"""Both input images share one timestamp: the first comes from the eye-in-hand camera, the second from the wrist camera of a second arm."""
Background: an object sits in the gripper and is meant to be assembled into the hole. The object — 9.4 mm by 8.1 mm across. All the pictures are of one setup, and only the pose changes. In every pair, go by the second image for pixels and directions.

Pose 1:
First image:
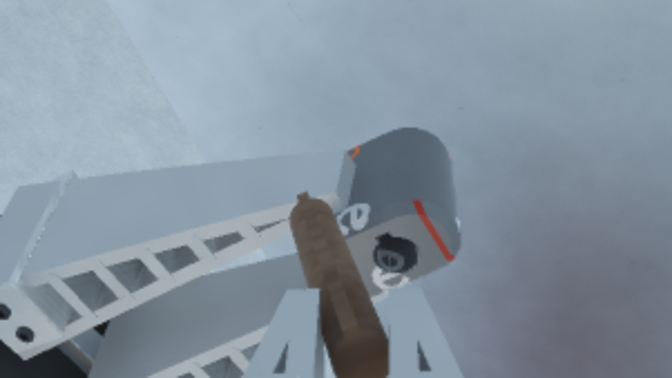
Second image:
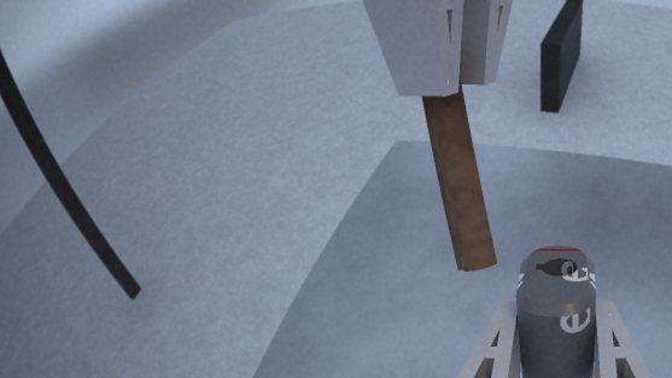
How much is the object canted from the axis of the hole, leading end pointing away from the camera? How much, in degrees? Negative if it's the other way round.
-18

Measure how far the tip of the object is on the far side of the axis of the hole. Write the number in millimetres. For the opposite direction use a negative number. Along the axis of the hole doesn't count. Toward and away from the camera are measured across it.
-5.6

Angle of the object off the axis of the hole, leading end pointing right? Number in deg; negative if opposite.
8

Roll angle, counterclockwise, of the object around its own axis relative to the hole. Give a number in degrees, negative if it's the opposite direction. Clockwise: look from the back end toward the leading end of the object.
-12

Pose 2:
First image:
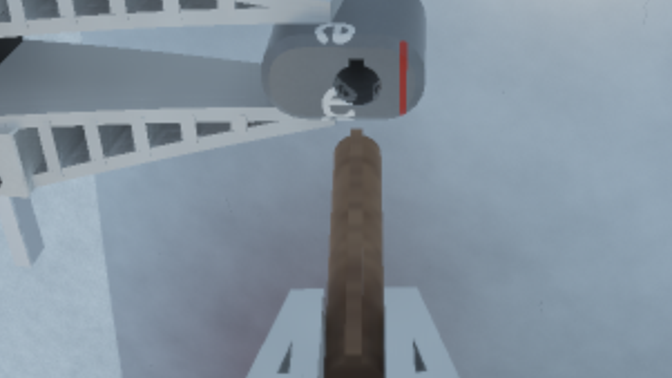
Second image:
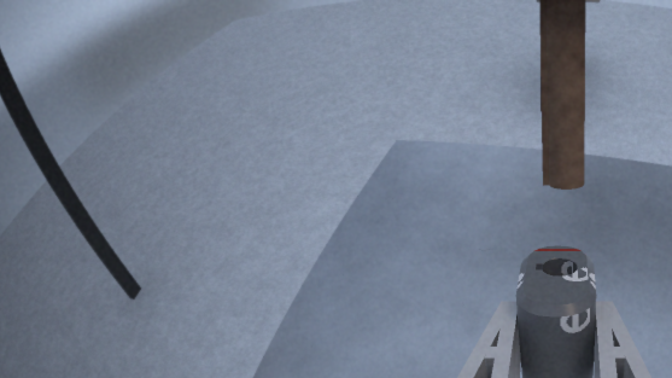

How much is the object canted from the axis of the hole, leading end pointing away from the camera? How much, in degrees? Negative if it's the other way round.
-3

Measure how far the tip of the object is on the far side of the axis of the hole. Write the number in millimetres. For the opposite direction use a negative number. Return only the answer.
1.4

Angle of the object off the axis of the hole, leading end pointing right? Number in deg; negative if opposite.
0

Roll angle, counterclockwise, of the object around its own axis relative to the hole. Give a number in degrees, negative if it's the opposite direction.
0

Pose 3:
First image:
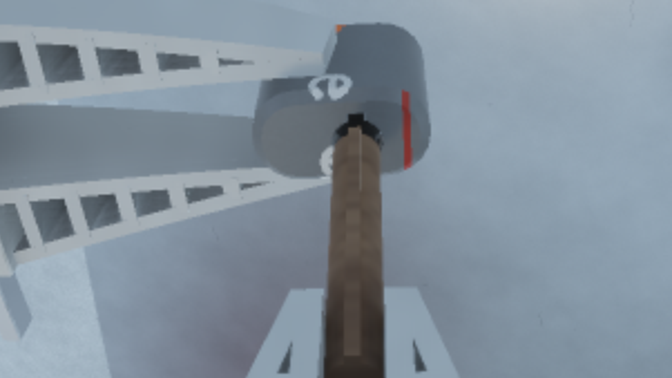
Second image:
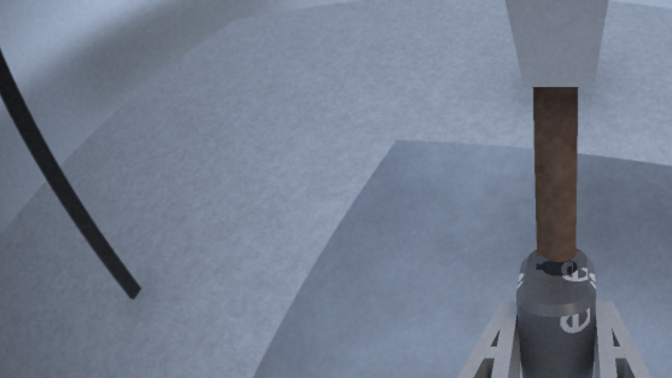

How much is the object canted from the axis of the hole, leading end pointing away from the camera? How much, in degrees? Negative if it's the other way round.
0

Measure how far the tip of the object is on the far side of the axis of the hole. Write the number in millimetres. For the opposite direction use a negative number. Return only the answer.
-0.1

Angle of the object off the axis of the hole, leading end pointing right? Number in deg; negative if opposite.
0

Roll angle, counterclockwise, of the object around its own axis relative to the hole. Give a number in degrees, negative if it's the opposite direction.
0

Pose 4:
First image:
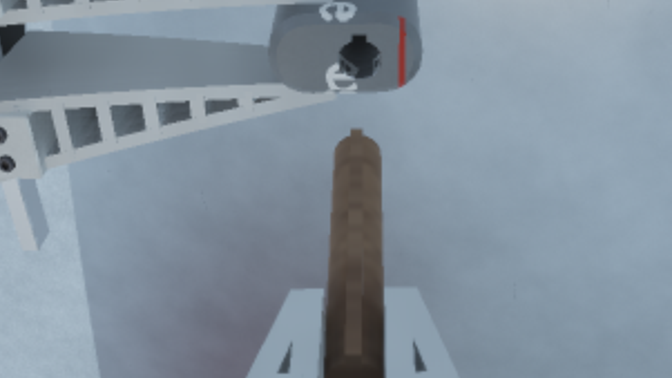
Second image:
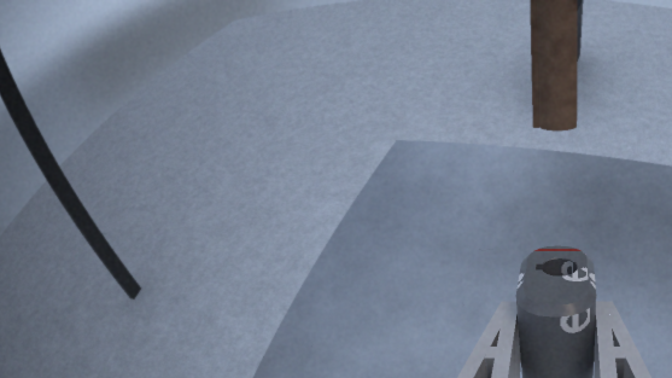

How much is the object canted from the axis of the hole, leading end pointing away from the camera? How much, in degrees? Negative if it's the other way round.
0

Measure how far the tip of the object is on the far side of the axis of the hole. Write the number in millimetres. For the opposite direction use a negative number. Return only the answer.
0.0

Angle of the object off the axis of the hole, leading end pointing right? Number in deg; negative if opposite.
0

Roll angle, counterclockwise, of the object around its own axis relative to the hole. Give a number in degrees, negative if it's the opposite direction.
0

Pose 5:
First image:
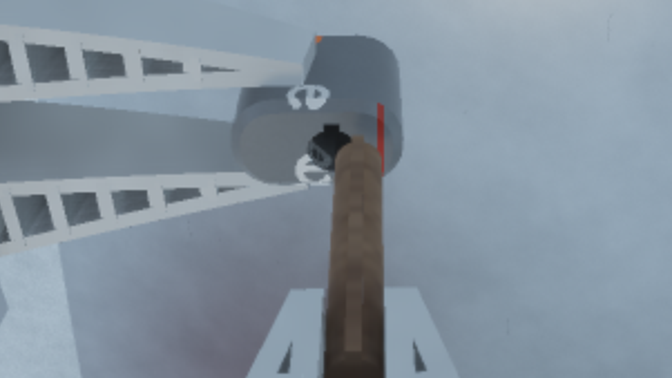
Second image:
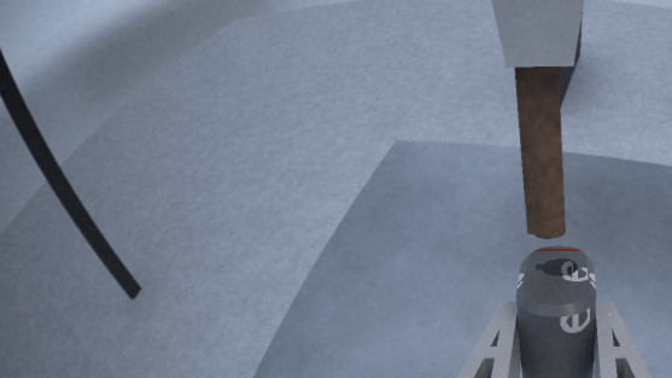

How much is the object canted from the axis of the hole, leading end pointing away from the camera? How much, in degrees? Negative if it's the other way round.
0

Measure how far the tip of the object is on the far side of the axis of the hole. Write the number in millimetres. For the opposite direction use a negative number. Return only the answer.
4.9

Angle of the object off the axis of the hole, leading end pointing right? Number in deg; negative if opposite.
2

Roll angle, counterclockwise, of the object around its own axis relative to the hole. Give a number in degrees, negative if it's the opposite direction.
0

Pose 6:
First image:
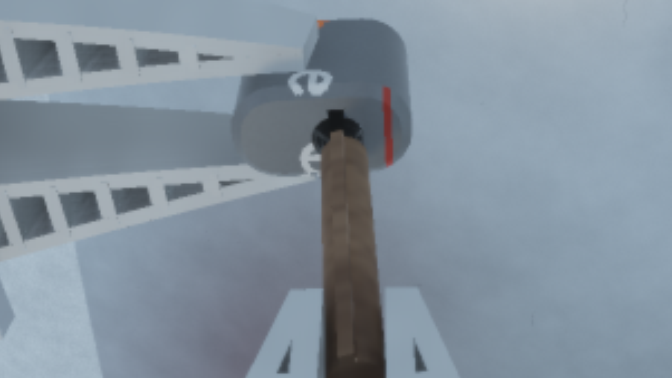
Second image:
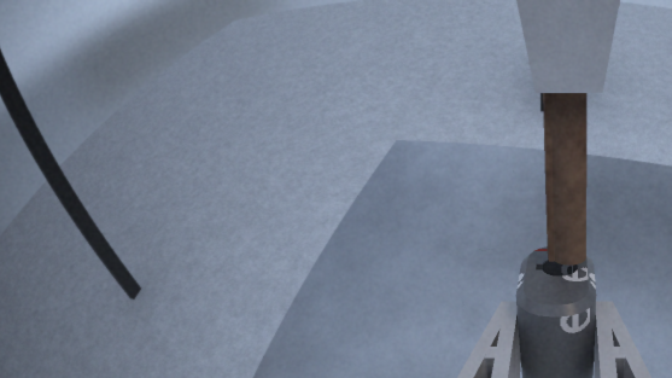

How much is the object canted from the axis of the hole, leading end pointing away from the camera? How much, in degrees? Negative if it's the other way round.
-3

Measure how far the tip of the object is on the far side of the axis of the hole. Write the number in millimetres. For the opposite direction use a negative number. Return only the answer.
0.9

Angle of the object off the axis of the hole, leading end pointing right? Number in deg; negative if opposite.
0

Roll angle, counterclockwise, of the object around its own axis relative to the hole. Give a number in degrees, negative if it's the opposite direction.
11
